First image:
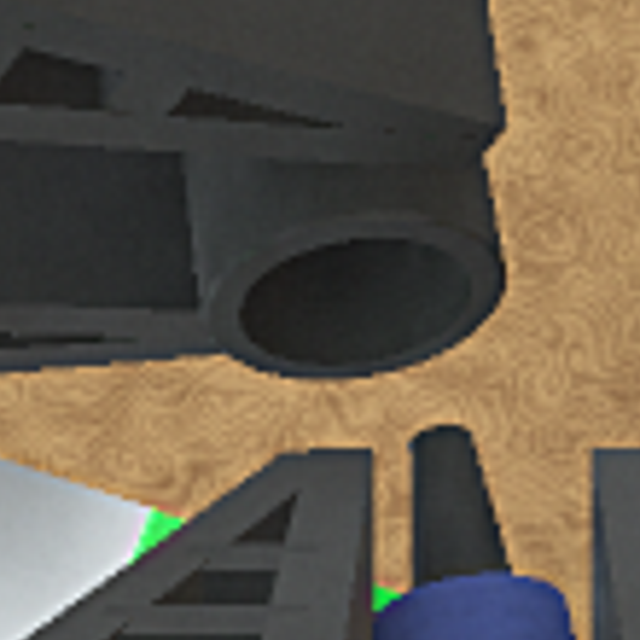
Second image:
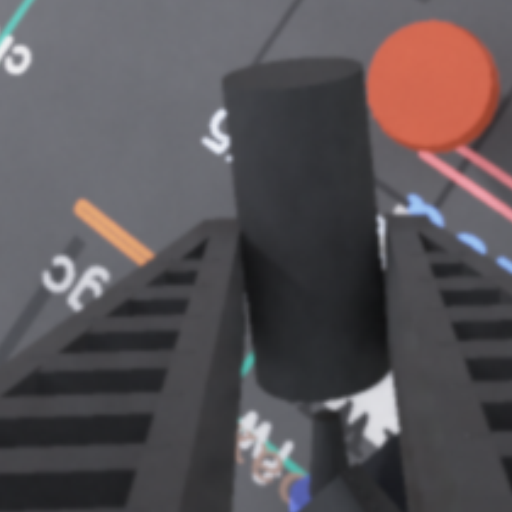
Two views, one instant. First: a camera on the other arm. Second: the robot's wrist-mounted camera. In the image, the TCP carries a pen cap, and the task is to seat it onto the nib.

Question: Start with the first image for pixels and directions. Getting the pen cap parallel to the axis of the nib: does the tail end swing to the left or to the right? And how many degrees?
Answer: 1 degree right
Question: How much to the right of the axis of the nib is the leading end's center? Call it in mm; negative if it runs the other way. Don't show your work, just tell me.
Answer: -3
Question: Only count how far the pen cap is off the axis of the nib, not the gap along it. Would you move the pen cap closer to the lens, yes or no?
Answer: No
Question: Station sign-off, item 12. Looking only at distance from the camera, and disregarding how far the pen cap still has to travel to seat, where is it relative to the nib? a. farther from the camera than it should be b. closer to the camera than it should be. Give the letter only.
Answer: b
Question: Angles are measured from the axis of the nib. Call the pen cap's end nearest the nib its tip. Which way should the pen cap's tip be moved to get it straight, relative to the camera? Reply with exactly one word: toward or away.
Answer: away
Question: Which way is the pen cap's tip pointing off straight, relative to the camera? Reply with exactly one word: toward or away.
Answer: toward
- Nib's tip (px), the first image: (440, 439)
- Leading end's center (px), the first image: (356, 303)
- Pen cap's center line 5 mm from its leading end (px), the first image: (343, 224)
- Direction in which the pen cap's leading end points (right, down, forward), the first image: [0.15, 0.78, -0.60]
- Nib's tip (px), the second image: (326, 415)
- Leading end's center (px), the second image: (324, 372)
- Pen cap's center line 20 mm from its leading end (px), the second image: (306, 208)
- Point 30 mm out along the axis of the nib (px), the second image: (311, 177)
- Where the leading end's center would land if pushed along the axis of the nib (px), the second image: (327, 431)
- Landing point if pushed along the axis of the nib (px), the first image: (373, 430)
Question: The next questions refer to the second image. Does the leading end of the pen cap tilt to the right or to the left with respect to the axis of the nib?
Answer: Right
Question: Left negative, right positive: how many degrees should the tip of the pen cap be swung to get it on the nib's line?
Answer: -2°
